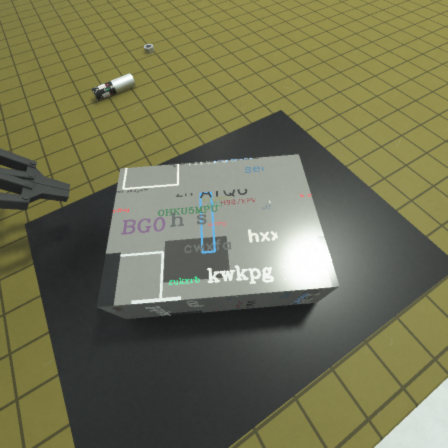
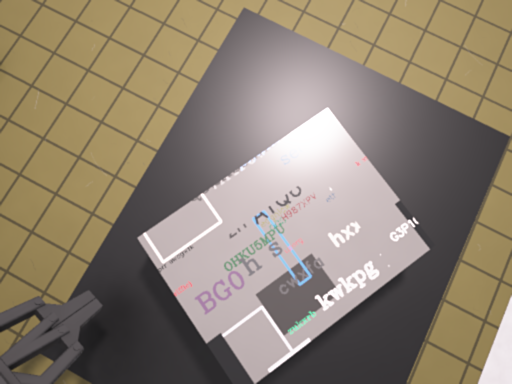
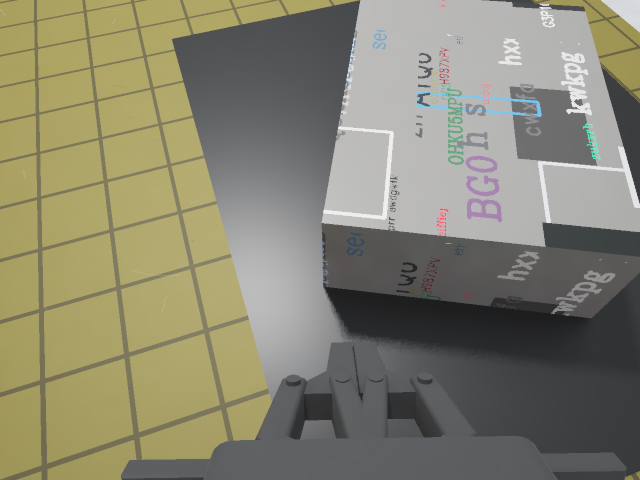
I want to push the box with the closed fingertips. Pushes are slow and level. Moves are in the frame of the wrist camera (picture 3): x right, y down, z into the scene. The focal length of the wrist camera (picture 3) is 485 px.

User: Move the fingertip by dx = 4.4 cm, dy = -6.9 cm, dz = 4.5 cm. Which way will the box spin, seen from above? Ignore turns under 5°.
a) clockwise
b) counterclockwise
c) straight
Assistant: c

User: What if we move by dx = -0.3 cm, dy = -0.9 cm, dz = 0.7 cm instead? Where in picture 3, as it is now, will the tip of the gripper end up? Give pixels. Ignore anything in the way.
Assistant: [342, 326]

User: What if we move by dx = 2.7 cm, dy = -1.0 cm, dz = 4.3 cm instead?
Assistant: [405, 310]

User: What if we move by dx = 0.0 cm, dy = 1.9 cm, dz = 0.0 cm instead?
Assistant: [352, 404]

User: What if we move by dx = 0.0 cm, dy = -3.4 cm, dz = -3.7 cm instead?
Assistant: [361, 267]

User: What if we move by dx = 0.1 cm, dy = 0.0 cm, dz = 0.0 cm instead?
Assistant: [355, 353]
